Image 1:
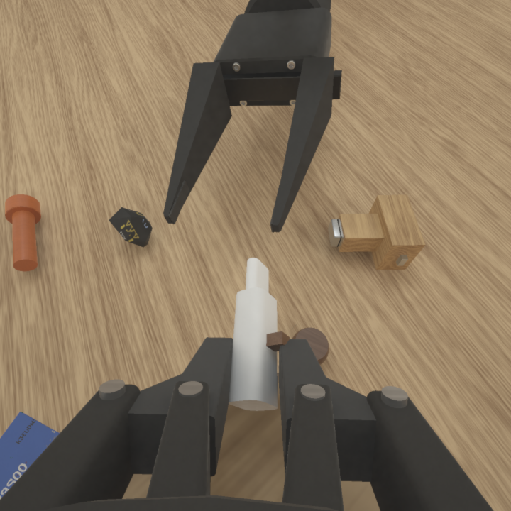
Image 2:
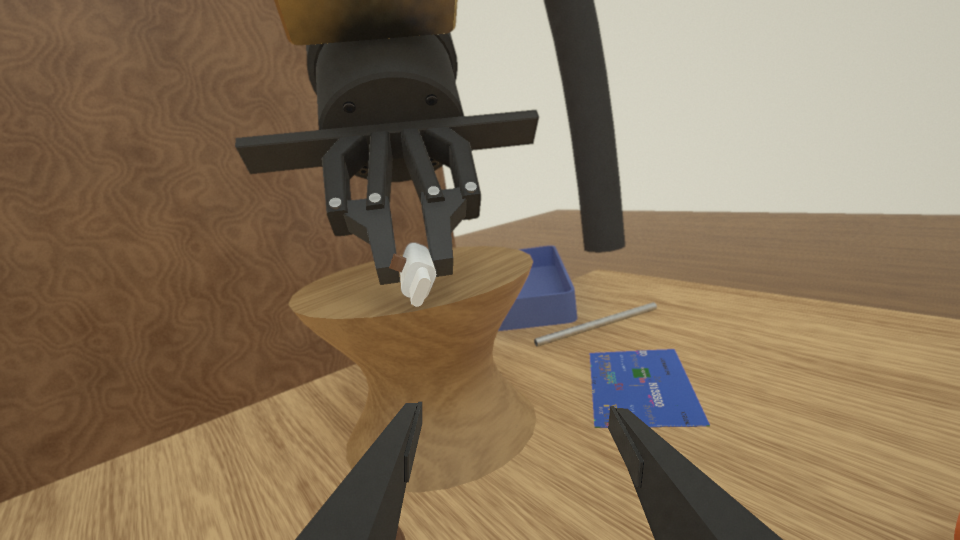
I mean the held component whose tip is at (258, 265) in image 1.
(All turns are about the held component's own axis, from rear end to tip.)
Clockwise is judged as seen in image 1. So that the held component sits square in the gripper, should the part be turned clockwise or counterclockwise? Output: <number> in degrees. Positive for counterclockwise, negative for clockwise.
-29.3

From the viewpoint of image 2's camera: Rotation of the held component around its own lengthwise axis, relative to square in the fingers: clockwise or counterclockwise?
clockwise

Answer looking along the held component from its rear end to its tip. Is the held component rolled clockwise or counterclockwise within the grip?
counterclockwise
